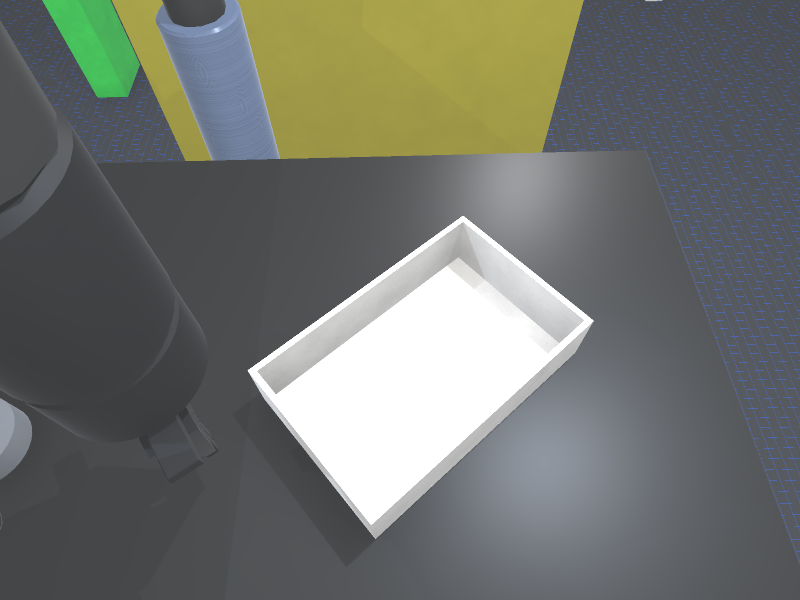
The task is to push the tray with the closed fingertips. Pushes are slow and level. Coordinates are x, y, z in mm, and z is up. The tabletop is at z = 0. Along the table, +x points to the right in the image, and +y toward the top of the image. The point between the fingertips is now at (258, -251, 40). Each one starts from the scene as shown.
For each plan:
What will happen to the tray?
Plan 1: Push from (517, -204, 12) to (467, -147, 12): It slides, and turns counterclockwise by about 20° (seen from above).
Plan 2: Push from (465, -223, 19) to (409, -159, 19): It slides, and turns counterclockwise by about 30° (seen from above).
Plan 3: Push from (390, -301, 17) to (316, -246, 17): It slides, and turns clockwise by about 30° (seen from above).
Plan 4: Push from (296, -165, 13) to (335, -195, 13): It slides, and turns counterclockwise by about 15° (seen from above).
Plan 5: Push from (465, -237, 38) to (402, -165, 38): It slides, and turns counterclockwise by about 25° (seen from above).
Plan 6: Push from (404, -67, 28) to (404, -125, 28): It slides, and turns clockwise by about 15° (seen from above).
